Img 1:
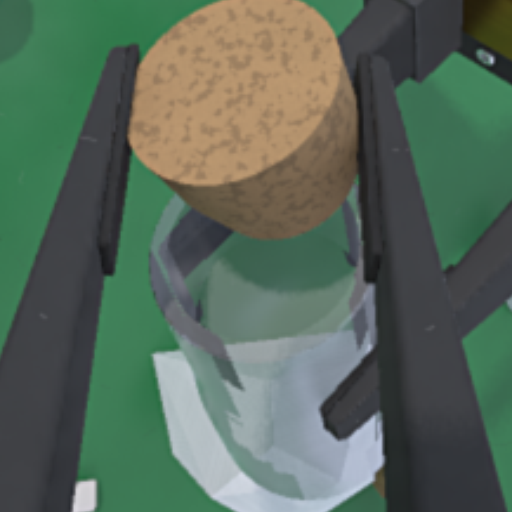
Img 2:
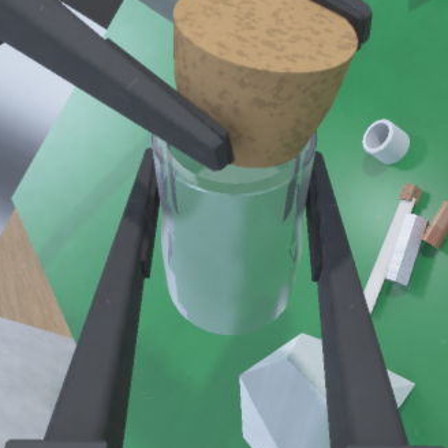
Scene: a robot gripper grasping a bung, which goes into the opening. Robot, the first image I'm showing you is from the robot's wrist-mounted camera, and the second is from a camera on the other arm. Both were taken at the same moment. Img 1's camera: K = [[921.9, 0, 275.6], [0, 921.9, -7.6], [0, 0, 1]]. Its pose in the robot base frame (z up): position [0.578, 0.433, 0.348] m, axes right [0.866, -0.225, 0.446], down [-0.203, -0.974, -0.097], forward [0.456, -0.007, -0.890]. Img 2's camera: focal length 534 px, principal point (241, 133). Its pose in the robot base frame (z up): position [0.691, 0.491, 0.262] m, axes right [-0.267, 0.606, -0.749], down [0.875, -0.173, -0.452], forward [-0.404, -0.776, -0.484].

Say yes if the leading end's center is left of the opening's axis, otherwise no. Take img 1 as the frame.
no
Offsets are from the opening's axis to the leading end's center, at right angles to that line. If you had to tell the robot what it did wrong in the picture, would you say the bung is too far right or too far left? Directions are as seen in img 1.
I'd say it's too far right.
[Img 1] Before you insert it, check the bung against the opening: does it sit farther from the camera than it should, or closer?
Farther
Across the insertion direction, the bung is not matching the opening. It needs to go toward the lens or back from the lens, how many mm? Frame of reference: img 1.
Toward the lens, 6.9 mm.
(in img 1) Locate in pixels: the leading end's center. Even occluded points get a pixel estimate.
(283, 166)
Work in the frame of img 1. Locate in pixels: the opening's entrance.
(262, 245)
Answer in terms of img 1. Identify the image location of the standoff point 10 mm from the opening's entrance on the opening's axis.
(253, 215)
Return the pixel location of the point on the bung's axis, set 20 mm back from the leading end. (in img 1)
(241, 100)
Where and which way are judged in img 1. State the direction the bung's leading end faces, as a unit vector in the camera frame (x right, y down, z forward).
[0.33, 0.64, 0.70]
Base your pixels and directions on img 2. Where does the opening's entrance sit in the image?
(234, 128)
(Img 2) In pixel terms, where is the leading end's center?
(245, 126)
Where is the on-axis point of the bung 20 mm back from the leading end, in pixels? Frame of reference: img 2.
(262, 44)
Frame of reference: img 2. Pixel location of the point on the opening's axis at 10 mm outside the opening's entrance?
(235, 98)
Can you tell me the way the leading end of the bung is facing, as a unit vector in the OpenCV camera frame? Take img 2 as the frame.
[-0.15, 0.78, 0.61]
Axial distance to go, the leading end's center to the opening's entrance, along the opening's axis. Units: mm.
10.8 mm
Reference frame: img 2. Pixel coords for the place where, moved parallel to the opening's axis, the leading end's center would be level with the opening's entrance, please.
(244, 159)
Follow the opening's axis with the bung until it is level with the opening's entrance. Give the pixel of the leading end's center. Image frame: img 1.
(291, 199)
